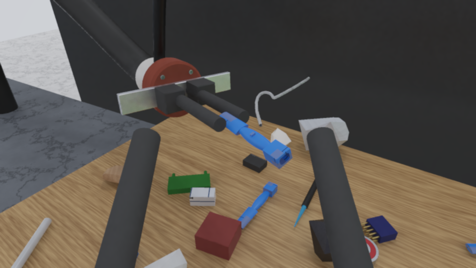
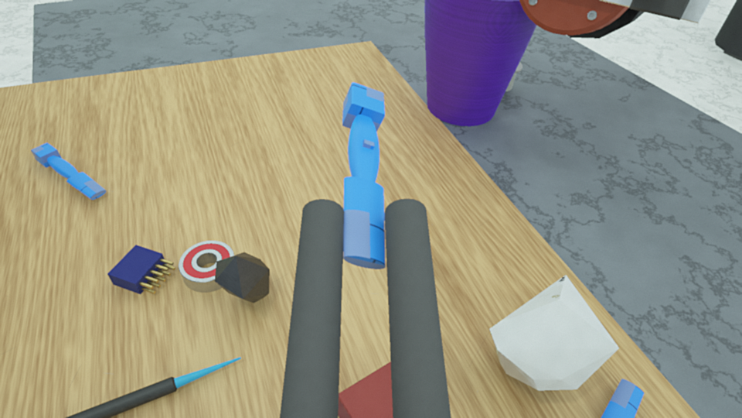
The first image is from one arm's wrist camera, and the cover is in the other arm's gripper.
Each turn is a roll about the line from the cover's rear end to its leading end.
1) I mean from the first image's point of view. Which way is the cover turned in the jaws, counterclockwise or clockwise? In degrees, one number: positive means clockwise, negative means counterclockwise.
-22

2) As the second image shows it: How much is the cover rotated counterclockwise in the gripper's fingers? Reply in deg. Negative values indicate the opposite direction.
-22

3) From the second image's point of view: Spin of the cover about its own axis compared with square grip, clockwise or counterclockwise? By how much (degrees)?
clockwise, 22 deg
